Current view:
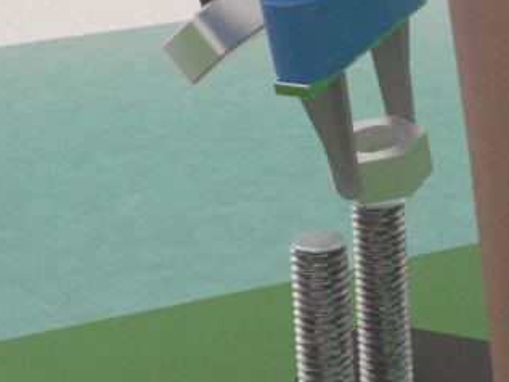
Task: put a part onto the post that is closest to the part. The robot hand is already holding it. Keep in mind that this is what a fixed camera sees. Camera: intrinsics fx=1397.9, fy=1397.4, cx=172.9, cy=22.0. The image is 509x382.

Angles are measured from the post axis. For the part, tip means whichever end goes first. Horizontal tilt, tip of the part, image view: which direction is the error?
Right
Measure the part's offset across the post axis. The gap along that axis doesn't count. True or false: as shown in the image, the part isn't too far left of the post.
True
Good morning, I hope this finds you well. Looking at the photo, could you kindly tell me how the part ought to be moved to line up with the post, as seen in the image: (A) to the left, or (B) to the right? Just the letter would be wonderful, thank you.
A
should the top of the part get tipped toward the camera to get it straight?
no
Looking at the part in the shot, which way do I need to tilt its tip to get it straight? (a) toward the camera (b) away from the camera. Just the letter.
a
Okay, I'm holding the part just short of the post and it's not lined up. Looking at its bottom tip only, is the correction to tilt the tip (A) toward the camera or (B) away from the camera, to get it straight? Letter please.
A
